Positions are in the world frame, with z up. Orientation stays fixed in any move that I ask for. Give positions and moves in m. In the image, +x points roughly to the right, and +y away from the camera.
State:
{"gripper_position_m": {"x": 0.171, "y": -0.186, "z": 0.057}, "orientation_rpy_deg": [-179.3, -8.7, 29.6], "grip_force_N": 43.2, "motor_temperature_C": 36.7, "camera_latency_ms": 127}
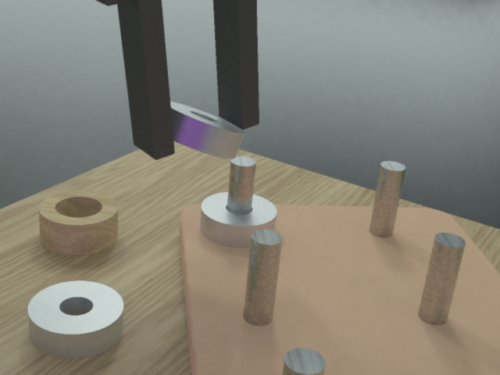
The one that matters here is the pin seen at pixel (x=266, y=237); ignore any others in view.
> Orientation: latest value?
[-179.3, -8.7, 29.6]

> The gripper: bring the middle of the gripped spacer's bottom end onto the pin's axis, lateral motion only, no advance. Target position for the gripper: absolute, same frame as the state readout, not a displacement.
{"x": 0.192, "y": -0.225, "z": 0.057}
